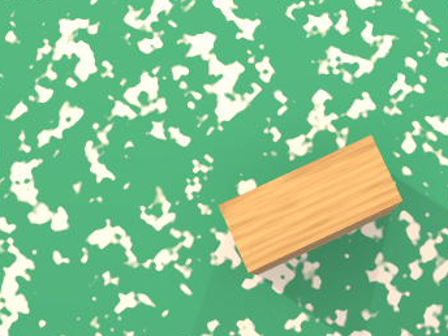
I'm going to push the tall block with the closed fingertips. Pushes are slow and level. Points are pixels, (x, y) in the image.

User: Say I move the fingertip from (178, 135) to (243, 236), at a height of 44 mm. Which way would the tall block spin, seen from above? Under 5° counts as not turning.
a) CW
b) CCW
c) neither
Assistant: b
